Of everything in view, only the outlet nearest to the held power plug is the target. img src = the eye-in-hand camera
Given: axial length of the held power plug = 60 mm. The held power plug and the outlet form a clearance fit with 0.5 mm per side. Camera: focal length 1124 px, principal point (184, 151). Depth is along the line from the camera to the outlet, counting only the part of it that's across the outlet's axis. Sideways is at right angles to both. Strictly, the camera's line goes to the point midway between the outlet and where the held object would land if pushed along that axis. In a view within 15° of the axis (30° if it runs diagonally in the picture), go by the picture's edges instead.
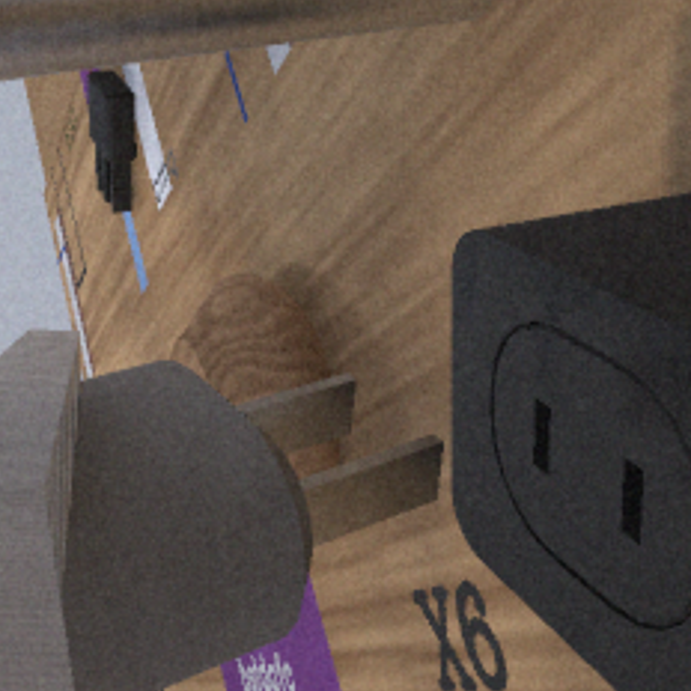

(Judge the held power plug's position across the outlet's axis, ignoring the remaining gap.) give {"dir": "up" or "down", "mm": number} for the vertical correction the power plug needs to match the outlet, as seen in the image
{"dir": "down", "mm": 7.1}
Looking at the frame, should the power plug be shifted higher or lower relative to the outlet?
Lower
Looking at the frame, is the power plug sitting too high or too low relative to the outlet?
Too high
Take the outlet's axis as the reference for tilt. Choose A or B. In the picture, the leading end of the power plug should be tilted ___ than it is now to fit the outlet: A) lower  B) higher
A
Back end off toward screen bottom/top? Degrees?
Toward screen bottom, 5°
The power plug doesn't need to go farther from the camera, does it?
No, it doesn't.
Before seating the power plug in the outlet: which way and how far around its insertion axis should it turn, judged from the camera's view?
counterclockwise 6°
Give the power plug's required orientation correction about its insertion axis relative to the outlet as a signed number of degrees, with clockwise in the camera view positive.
-6°
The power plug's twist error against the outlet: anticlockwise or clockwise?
The twist error is clockwise.
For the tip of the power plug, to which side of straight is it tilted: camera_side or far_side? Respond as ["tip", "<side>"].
["tip", "far_side"]
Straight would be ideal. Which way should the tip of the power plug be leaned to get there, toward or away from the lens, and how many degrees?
Toward the lens, 11°
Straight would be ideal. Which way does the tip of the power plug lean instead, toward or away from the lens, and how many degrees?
Away from the lens, 11°
